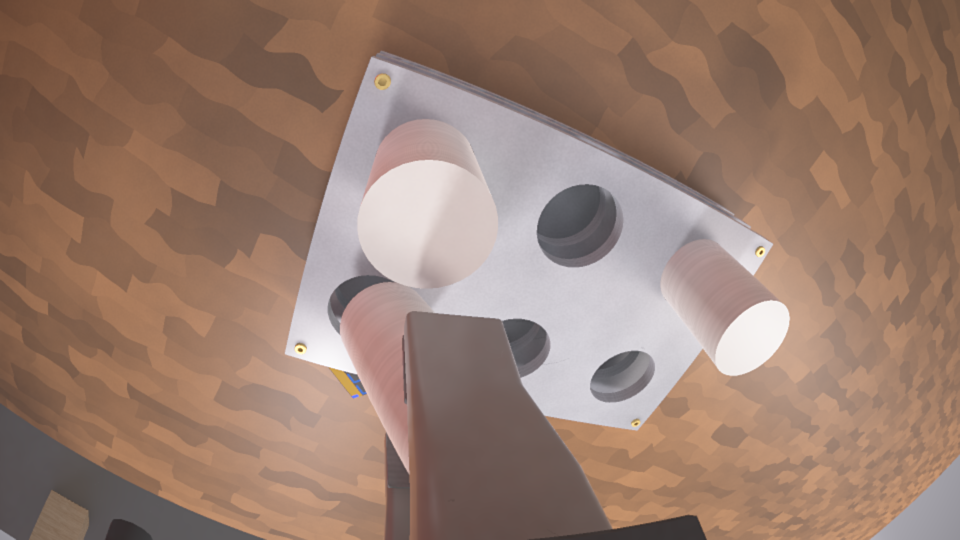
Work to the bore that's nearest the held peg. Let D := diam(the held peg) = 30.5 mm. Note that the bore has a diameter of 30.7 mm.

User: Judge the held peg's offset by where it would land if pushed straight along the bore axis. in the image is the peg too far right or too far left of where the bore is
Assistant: too far right
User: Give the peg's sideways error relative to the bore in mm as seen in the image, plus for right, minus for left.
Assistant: +5 mm
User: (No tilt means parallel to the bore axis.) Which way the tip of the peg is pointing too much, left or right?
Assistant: It points too much to the left.
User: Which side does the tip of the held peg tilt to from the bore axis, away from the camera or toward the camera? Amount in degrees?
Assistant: away, 10°
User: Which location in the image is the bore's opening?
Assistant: [370, 313]
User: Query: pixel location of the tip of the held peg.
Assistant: [384, 324]
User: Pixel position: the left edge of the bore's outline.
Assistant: [327, 308]
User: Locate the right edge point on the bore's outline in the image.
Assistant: [413, 317]
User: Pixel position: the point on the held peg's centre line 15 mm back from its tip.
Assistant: [399, 347]
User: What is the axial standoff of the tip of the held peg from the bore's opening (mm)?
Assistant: 9 mm
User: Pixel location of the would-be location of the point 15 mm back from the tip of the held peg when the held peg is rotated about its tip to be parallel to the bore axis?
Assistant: [382, 354]
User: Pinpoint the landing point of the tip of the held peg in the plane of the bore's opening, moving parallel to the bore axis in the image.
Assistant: [385, 309]
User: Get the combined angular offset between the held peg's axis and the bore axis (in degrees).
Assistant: 22°
